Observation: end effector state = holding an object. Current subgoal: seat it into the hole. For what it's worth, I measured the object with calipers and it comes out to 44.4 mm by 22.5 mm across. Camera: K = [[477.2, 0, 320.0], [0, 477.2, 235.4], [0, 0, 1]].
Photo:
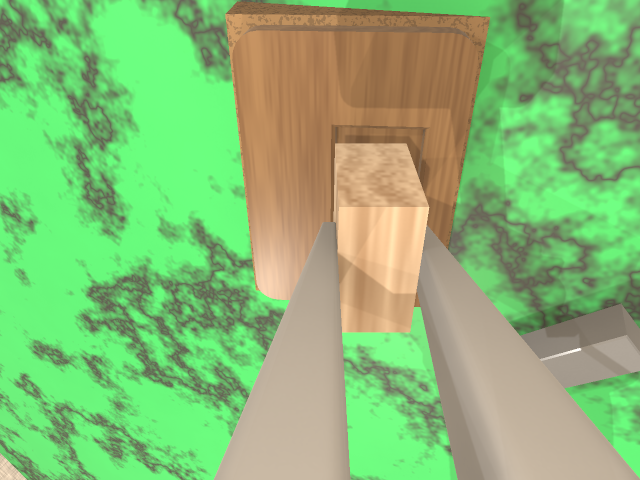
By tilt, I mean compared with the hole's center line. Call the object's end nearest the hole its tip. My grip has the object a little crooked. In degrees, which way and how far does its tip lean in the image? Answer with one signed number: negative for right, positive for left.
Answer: 5°
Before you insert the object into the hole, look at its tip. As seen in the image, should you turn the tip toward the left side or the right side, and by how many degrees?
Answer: The right side, 5 degrees
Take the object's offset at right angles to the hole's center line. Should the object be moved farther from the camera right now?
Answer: Yes
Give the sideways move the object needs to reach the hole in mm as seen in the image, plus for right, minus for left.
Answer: +3.1 mm
